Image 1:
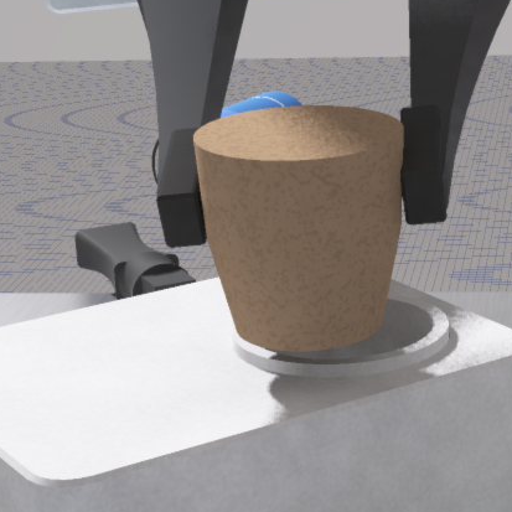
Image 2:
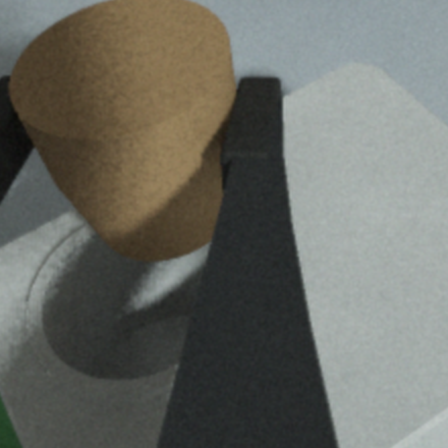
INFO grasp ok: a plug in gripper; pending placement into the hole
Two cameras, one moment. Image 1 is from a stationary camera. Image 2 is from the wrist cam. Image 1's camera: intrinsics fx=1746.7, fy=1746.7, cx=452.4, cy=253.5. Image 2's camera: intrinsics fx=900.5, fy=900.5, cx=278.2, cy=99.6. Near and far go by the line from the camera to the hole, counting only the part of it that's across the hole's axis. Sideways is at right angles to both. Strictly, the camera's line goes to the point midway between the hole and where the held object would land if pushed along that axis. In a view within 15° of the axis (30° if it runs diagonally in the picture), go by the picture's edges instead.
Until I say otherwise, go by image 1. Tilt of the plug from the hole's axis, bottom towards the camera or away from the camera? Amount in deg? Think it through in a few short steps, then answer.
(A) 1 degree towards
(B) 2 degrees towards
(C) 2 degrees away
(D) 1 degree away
Bottom at [309, 323]
20 mm back along its center line: [302, 194]
If it were straight, that would be at [302, 192]
The difference has a component of 1.3 px towards the camera
At about 1.79 px/mm, that's 1.3 / 1.79 = 0.7 mm
Its rear end leans asin(0.7 / 20) = 2° that way, so its bottom points away from the camera
Answer: C
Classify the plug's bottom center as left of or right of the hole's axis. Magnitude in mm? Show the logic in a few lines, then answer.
Bottom at [309, 323], hole at [340, 326]
Gap along the axis ≈ 4.9 mm
Pushed straight in, it lands at [311, 354]
Its miss has a component of 31.1 px left
Scale that way ≈ 6.61 px/mm
Offset = 31.1 / 6.61 = 4.7 mm
Answer: Left, 4.7 mm
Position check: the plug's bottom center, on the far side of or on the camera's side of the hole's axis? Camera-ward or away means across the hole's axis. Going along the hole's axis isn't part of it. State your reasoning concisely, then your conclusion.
Image 1: bottom at [309, 323], hole at [340, 326]
Image 2: bottom at [166, 205], hole at [136, 291]
Let g be the gap along the axis, d the offset away from image 1's camera, and s the offset to the right in image 1
s ≈ -4.7 mm
In image 1 it looks 0.6 mm out along the axis: 0.94 g + 0.33 d = 0.6
In image 2 it looks 10.1 mm out along the axis: 0.61 g - 0.72 d + 0.32 s = 10.1
Solving: g = 4.9 mm, d = -12.0 mm
Answer: Camera's side
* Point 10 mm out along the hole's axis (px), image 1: [337, 264]
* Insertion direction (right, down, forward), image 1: [0.03, 0.96, 0.29]
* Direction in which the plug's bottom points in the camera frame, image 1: [0.03, 0.94, 0.33]
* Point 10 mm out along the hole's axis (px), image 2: [120, 251]
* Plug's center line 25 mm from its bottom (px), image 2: [127, 84]
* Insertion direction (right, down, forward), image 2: [0.13, 0.71, 0.69]
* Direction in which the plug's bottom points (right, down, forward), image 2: [0.13, 0.74, 0.66]
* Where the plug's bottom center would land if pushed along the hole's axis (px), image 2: [173, 225]
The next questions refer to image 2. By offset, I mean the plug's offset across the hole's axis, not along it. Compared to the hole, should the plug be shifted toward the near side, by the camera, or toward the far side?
Toward the near side, 9.5 mm.
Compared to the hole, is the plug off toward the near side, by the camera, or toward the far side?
Toward the far side, 9.5 mm.
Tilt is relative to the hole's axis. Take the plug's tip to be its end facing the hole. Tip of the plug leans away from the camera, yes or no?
No
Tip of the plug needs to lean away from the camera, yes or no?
Yes
